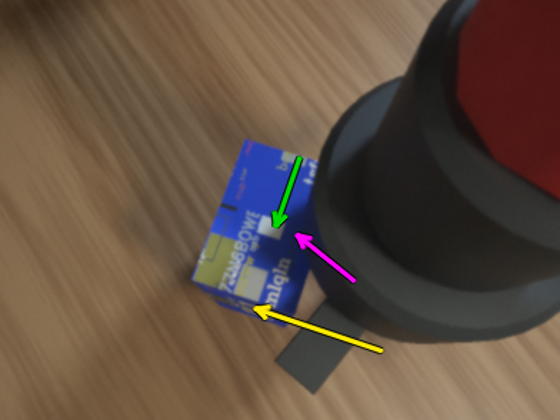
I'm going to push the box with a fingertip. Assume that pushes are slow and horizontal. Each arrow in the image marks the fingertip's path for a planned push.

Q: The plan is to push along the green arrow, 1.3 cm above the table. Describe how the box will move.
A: It slides along with almost no turn.
